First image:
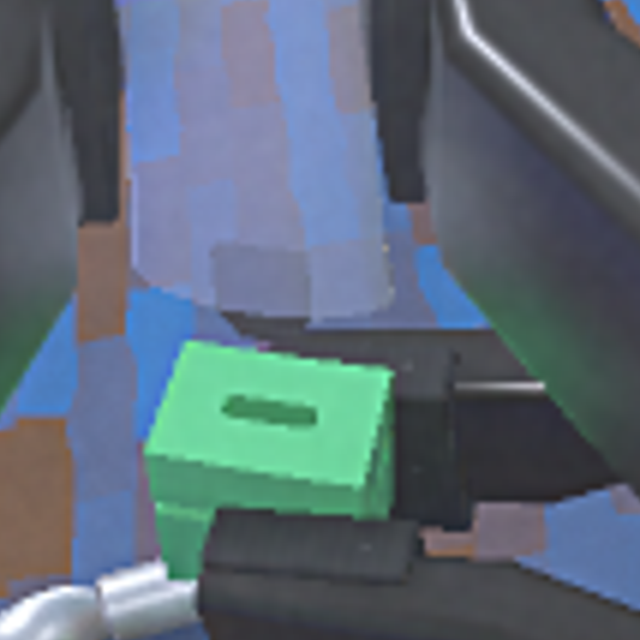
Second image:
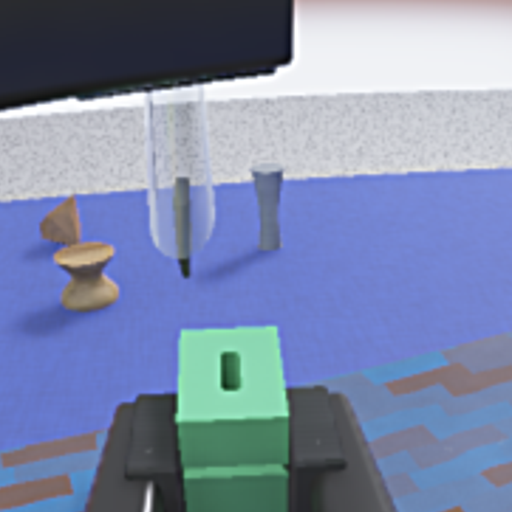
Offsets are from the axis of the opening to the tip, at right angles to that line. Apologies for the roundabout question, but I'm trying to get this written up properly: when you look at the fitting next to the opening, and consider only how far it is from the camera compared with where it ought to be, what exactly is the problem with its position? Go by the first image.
It's too close to the camera
